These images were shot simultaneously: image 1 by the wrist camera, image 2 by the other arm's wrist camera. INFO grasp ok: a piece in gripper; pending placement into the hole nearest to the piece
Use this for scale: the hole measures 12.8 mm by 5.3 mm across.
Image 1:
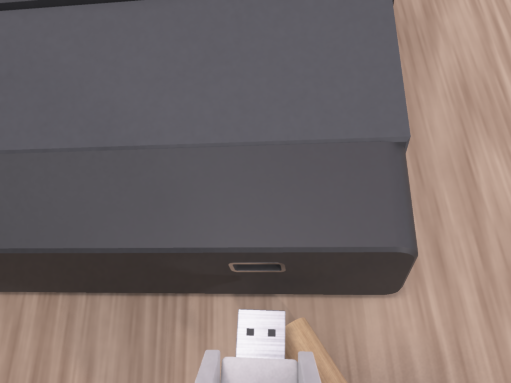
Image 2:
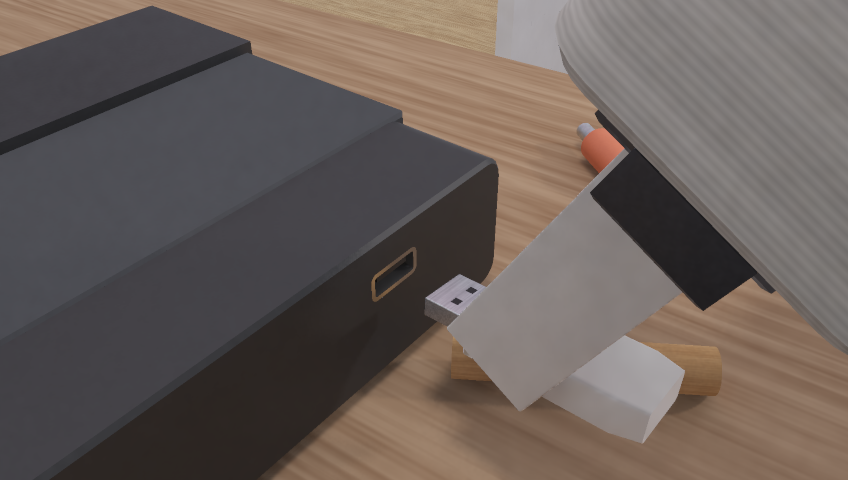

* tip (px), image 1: [261, 311]
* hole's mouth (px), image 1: [257, 267]
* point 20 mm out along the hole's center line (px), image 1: [253, 344]
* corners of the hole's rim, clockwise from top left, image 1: [232, 264], [280, 264], [281, 270], [235, 270]
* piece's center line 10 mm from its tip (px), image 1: [260, 352]
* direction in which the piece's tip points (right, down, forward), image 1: [0.04, -0.88, 0.48]
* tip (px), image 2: [441, 293]
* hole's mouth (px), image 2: [394, 273]
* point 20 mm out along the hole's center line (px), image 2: [468, 312]
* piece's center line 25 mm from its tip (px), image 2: [543, 345]
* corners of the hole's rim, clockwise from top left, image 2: [374, 279], [412, 250], [413, 268], [375, 298]
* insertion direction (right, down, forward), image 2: [-0.78, -0.37, 0.50]
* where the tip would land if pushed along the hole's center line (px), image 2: [399, 271]
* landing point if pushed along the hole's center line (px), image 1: [263, 267]
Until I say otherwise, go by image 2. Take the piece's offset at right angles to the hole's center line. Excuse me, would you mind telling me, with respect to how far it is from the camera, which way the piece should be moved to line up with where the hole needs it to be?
Nearer the camera
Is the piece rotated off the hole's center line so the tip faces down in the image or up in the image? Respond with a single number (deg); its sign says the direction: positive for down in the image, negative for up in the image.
0.3
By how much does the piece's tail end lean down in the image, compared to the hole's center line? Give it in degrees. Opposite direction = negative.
-0.3
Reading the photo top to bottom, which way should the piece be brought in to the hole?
Toward the bottom
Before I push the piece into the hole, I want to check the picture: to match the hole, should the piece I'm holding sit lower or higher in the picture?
lower
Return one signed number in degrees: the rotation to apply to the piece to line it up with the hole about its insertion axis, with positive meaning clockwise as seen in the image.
-6.4
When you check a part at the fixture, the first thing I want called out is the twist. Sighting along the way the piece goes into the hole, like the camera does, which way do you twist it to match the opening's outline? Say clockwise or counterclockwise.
counterclockwise
